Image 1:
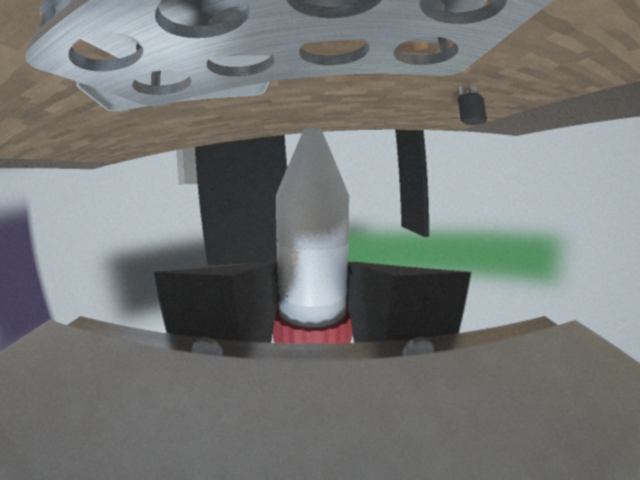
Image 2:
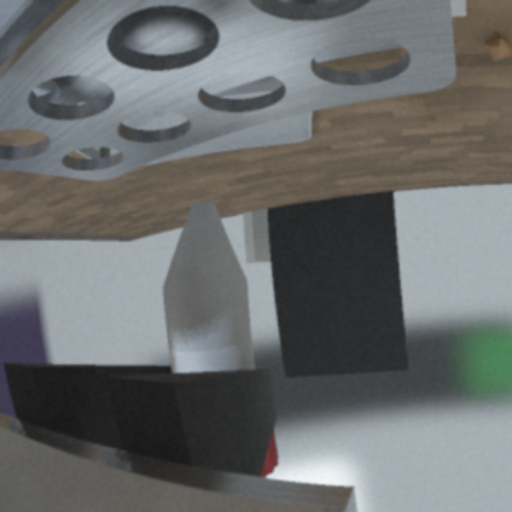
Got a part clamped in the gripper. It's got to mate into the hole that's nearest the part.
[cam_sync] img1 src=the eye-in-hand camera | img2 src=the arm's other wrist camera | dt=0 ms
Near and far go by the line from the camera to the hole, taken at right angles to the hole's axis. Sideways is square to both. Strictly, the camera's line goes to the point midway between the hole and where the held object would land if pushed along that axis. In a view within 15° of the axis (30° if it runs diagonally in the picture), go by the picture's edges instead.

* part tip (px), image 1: (312, 129)
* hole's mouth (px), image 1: (334, 51)
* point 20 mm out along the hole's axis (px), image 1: (339, 101)
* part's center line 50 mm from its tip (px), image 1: (312, 277)
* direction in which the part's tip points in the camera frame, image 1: [0.00, -0.98, -0.19]
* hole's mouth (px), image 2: (241, 94)
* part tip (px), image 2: (203, 203)
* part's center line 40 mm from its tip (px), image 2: (211, 352)
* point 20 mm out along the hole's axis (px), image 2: (239, 159)
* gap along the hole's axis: 30.4 mm
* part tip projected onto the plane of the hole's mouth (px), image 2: (206, 99)
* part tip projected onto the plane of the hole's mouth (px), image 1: (305, 48)
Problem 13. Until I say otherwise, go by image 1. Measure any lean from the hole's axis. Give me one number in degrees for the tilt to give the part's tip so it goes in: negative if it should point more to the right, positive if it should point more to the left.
+4.6°
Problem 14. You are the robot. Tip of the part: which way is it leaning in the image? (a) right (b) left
a
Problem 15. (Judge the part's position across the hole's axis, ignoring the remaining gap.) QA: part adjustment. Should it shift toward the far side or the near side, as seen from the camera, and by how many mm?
Far side, 3.8 mm
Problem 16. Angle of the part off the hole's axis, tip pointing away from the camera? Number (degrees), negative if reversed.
-1.3
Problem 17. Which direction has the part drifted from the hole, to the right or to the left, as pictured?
It has drifted to the left.
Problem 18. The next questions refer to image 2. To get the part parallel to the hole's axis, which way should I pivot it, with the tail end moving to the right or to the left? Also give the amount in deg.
right, 2.9 degrees
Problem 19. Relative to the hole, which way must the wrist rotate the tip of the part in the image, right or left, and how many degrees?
Left, 2.9 degrees
